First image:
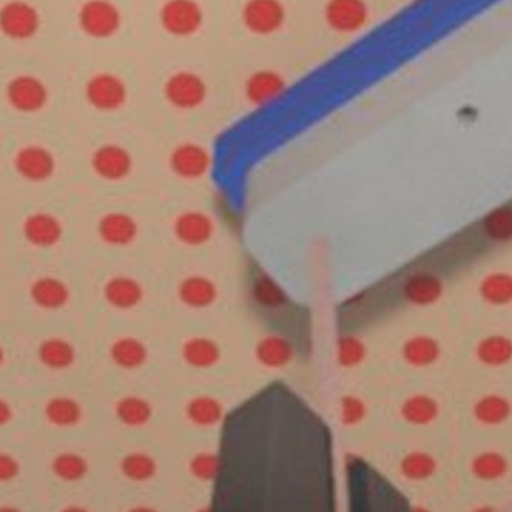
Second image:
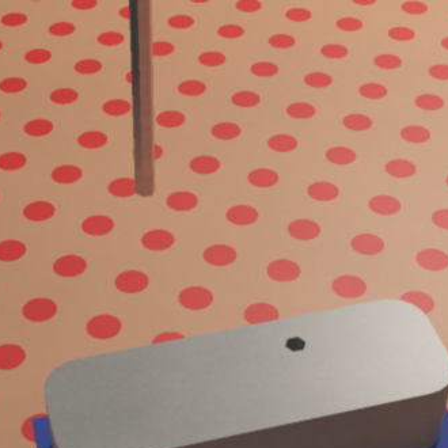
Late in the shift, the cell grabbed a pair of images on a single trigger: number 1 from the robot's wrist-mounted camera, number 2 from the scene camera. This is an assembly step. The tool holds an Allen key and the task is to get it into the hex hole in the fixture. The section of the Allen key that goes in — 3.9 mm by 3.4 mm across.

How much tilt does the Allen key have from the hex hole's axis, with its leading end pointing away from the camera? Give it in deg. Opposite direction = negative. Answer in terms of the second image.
-5
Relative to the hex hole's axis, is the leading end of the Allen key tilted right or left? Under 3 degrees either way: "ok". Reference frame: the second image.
ok
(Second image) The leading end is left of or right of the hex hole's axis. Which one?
left
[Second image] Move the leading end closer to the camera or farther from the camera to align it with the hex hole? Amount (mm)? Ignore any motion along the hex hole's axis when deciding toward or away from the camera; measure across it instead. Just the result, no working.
closer, 5 mm
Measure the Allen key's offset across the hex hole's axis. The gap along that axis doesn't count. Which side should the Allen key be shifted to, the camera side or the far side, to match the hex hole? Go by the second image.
The camera side, 5 mm.
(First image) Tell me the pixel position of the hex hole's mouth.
x=467, y=115
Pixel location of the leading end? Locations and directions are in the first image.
x=320, y=244
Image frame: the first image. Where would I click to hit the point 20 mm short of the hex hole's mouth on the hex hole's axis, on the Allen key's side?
x=484, y=168
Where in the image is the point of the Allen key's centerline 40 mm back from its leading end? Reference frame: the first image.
x=327, y=386
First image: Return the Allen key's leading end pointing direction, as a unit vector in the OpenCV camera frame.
[0.06, -0.28, 0.96]
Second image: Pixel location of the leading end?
x=145, y=192
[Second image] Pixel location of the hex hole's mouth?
x=295, y=344
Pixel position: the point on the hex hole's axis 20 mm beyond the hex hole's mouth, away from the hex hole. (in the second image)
x=300, y=271
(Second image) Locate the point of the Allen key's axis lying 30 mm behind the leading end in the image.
x=141, y=40
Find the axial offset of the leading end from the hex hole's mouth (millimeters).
35 mm
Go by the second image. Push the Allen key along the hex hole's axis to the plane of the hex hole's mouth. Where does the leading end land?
x=152, y=326
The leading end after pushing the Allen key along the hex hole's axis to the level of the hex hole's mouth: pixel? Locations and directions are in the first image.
x=313, y=143
